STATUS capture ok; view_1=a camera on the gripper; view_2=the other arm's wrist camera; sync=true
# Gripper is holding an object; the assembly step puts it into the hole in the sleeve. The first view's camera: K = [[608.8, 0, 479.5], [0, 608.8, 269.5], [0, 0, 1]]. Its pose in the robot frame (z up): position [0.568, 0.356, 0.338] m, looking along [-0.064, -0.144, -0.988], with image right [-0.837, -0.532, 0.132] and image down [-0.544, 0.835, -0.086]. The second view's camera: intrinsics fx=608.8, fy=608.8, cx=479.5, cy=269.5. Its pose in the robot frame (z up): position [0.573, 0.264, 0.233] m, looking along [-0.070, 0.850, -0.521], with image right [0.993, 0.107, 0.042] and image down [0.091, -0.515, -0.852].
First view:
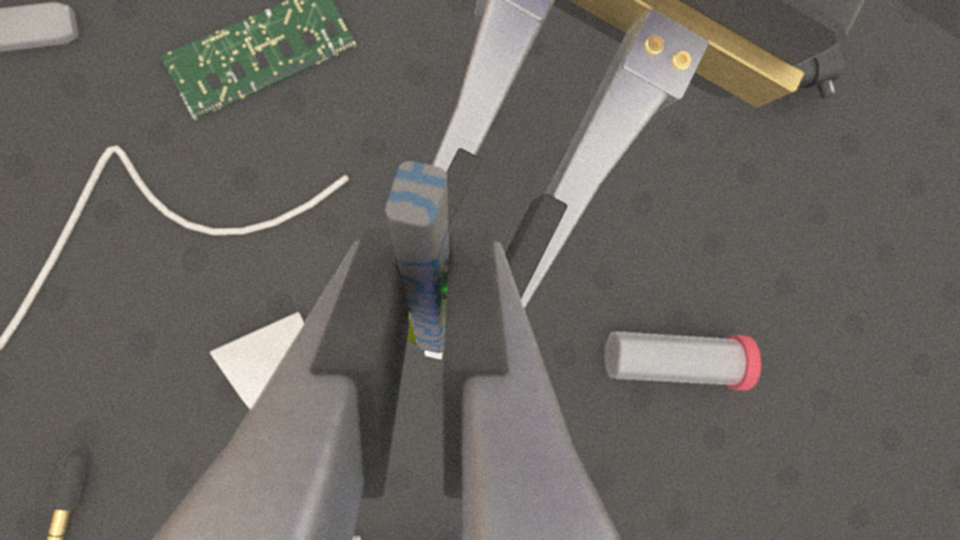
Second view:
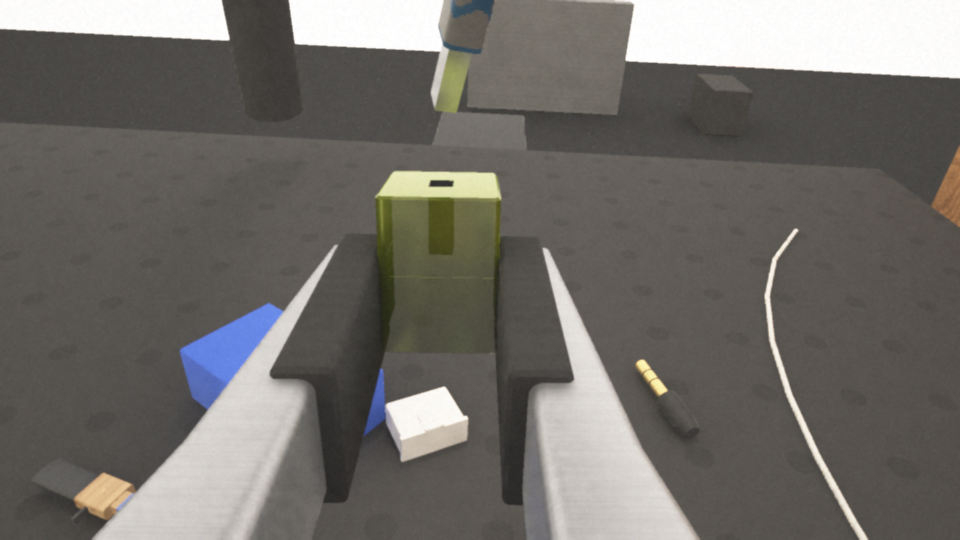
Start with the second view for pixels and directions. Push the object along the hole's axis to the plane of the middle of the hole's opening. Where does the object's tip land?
[443, 176]

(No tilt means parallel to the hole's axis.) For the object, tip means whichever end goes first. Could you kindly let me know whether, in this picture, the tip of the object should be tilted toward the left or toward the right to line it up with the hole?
The tip should be tilted toward the right.

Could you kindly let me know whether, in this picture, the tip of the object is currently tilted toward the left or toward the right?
The tip is tilted toward the left.

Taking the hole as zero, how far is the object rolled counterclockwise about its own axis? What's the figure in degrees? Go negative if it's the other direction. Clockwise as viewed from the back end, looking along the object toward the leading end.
14

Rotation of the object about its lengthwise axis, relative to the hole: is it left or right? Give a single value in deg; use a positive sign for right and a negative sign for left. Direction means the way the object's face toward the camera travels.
14

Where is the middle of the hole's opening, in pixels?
[441, 183]

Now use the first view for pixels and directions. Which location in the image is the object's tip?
[436, 347]

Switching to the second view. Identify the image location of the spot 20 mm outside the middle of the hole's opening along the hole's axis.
[441, 43]

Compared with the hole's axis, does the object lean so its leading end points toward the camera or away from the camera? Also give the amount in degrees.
Away, 26°

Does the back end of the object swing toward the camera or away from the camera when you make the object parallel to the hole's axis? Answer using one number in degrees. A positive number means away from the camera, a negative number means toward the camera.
26

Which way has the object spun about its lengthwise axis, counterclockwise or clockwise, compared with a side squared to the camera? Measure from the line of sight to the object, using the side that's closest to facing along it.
Counterclockwise

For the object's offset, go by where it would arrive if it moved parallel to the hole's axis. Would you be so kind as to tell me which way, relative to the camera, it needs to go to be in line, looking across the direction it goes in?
Toward the camera

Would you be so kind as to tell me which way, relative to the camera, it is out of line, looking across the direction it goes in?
Away from the camera

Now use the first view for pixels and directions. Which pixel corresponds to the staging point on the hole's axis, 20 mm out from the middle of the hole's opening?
[447, 333]

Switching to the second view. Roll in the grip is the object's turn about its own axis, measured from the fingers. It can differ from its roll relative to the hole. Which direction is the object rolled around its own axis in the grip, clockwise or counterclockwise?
Clockwise

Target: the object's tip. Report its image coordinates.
[443, 103]

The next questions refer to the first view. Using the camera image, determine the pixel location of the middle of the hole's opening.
[447, 315]

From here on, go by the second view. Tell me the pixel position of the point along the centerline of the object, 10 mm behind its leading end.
[458, 42]

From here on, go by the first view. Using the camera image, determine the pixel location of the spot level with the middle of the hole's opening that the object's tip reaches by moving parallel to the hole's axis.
[436, 335]

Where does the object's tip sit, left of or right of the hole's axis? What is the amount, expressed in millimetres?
Left, 2.5 mm
